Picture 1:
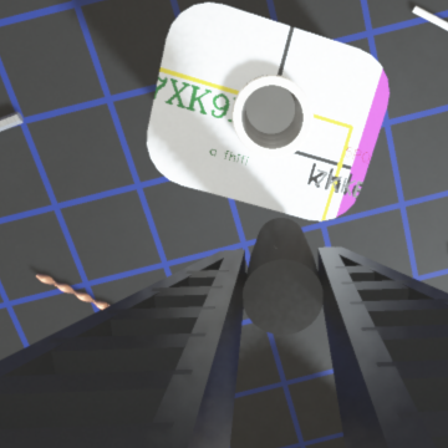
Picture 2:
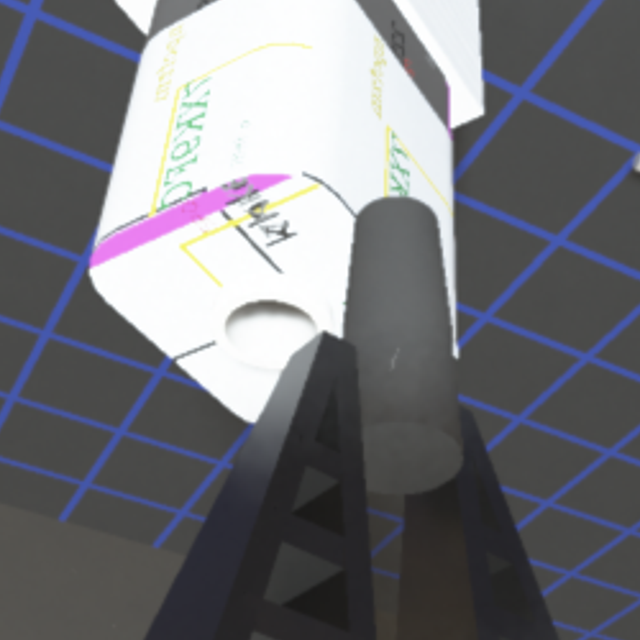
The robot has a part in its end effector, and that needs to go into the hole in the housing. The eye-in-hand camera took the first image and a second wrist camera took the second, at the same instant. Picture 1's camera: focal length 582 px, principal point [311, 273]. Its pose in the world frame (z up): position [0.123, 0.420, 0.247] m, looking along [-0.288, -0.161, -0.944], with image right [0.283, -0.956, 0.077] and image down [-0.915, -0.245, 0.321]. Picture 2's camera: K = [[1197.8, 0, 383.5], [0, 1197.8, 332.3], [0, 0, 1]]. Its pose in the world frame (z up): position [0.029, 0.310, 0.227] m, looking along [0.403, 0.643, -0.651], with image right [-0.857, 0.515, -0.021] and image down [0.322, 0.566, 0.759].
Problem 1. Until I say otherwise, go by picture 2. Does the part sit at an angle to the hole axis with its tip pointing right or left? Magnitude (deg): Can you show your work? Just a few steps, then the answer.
Tip at [396, 226]
30 mm back along its center line: [397, 407]
If it were straight, that would be at [392, 406]
The difference has a component of 5.5 px right
At about 8.53 px/mm, that's 5.5 / 8.53 = 0.6 mm
Its rear end leans asin(0.6 / 30) = 1° that way, so its tip points left
Answer: 1° left

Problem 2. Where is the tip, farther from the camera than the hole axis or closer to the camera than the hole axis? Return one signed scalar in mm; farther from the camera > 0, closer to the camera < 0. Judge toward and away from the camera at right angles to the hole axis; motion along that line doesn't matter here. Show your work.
Tip at [396, 226], hole at [271, 331]
Gap along the axis ≈ 0.3 mm
Pushed straight in, it lands at [396, 225]
Its miss has a component of 114.3 px closer to the camera
Scale that way ≈ 4.85 px/mm
Offset = 114.3 / 4.85 = 23.6 mm
Answer: -23.6

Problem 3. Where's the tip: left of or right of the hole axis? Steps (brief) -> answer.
Tip at [396, 226], hole at [271, 331]
Gap along the axis ≈ 0.3 mm
Pushed straight in, it lands at [396, 225]
Its miss has a component of 117.0 px right
Scale that way ≈ 7.12 px/mm
Offset = 117.0 / 7.12 = 16.4 mm
Answer: right

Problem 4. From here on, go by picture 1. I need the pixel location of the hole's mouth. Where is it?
[272, 117]

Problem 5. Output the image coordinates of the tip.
[281, 240]

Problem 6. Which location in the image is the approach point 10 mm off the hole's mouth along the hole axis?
[273, 120]

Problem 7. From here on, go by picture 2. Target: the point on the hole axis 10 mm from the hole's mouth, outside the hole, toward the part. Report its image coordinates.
[265, 384]

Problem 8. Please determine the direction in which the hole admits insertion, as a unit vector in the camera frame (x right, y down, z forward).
[0.02, -0.76, 0.65]

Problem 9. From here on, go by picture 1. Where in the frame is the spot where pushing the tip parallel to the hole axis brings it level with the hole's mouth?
[281, 240]
